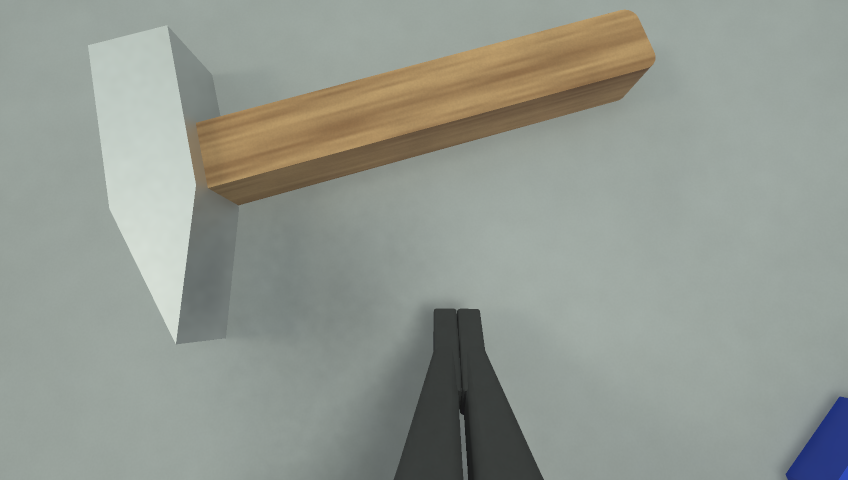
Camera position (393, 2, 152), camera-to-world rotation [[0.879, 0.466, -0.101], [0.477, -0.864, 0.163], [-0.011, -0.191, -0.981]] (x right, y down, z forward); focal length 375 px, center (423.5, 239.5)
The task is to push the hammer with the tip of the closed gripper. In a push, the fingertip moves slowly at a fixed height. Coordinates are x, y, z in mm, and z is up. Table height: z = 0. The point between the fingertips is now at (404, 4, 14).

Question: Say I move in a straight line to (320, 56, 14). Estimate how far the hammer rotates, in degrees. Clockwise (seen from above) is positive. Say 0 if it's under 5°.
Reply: -24

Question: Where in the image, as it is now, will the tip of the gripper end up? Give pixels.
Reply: (333, 104)

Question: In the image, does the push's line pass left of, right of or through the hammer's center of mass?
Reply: Right of it
